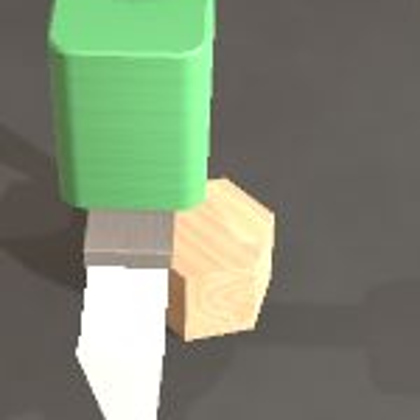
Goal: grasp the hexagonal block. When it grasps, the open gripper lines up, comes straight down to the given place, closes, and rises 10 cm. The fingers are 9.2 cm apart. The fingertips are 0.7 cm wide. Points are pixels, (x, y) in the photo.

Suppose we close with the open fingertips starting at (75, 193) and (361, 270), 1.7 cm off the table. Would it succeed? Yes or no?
Yes
